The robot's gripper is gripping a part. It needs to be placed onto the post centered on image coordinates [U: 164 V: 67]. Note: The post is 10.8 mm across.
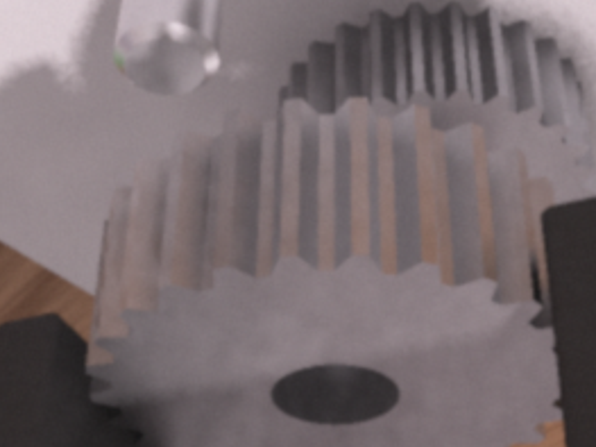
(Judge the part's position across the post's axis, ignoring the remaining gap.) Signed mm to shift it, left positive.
17 mm

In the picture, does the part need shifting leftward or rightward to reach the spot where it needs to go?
It needs shifting leftward.

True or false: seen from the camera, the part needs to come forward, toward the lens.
True
